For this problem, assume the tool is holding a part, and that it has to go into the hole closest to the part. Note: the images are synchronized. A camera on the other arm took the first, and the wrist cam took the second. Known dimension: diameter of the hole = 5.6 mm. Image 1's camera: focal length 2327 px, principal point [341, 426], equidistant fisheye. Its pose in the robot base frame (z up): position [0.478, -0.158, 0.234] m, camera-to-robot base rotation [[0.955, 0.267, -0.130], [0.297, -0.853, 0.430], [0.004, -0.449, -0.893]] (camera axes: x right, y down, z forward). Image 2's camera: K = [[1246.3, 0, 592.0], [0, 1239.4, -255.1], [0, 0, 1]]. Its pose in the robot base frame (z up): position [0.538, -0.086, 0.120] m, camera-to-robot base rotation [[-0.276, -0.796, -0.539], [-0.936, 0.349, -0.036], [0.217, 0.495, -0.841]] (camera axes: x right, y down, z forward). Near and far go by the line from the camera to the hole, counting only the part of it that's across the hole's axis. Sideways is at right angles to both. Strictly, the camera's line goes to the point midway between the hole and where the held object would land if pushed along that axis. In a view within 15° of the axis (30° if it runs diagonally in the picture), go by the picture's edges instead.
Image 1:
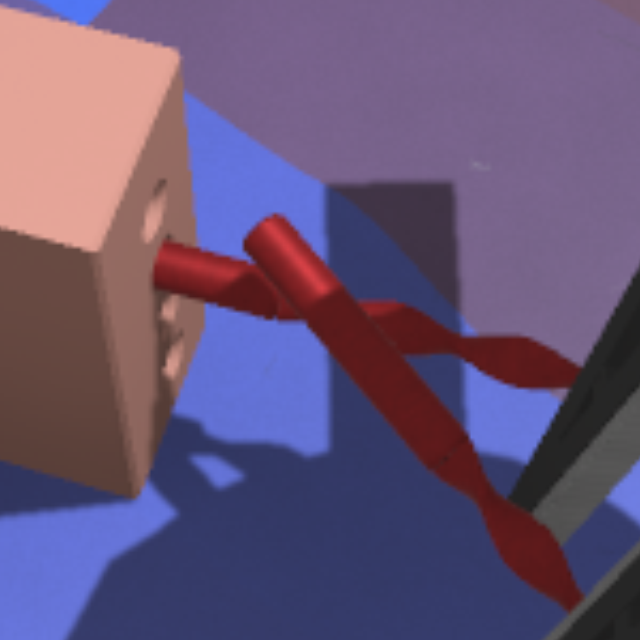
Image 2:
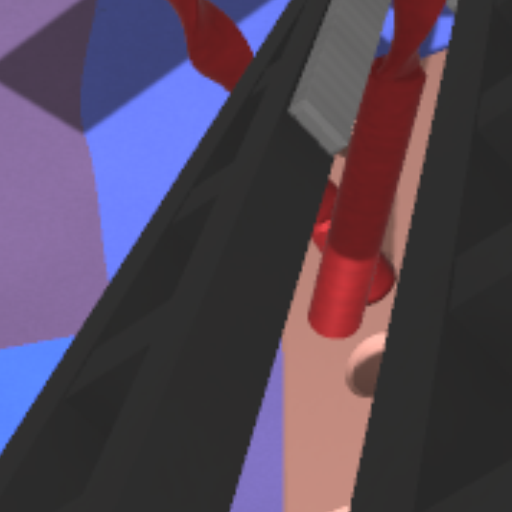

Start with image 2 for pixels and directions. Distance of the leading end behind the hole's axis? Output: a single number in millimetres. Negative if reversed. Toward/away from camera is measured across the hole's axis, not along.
-1.5
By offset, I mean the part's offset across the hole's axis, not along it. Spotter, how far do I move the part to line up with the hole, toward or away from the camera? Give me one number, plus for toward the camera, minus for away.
-1.5 mm
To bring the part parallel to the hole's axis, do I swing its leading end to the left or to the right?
right
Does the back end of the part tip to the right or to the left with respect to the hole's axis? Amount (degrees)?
34 deg right
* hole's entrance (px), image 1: [155, 211]
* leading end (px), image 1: [260, 229]
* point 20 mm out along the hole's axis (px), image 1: [349, 263]
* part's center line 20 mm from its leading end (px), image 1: [390, 383]
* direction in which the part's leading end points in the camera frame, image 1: [-0.62, -0.75, 0.22]
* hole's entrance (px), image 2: [376, 364]
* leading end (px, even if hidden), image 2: [333, 321]
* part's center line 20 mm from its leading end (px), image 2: [377, 151]
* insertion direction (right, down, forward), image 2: [0.28, 0.80, 0.54]
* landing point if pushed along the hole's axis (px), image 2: [376, 380]
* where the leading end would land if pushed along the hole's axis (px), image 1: [154, 200]
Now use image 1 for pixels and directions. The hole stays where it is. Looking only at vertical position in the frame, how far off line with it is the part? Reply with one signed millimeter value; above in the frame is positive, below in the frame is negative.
+1.0 mm
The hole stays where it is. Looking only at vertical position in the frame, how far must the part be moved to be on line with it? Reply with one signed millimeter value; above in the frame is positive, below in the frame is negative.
-1.0 mm
